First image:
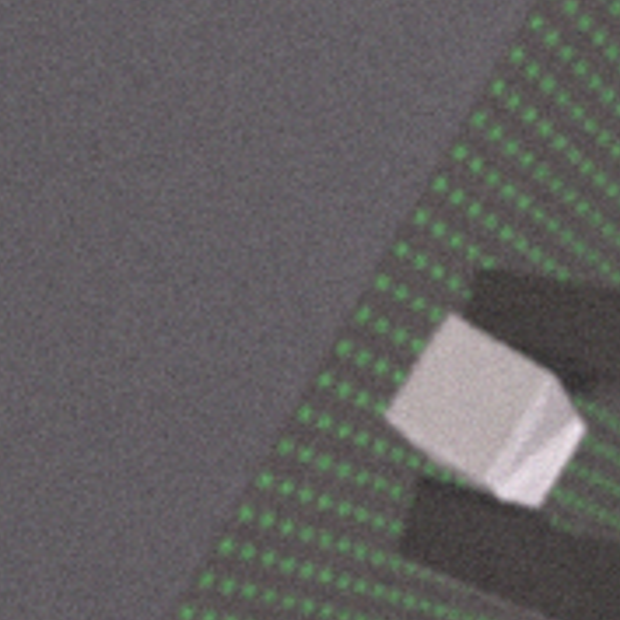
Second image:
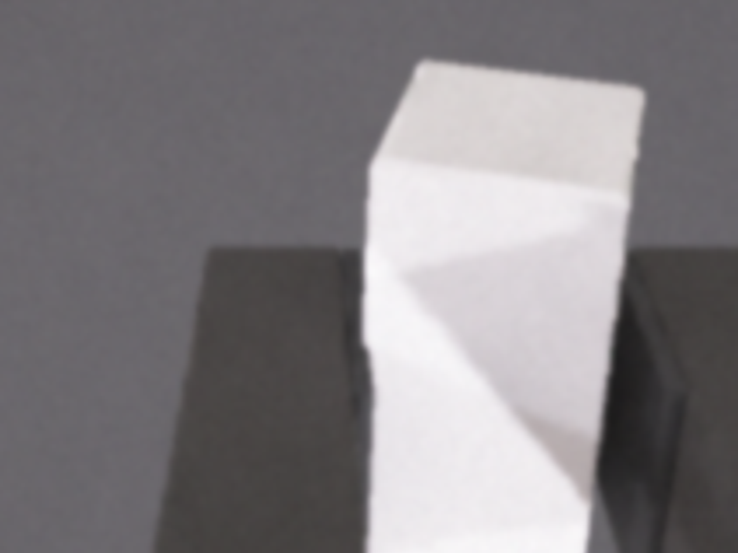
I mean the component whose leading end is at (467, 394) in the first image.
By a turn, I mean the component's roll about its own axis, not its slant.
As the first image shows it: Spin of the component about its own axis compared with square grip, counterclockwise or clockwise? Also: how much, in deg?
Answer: clockwise, 17°
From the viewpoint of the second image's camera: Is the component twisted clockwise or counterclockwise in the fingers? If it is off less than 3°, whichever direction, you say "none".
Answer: clockwise
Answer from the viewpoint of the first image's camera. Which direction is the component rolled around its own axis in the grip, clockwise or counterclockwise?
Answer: clockwise
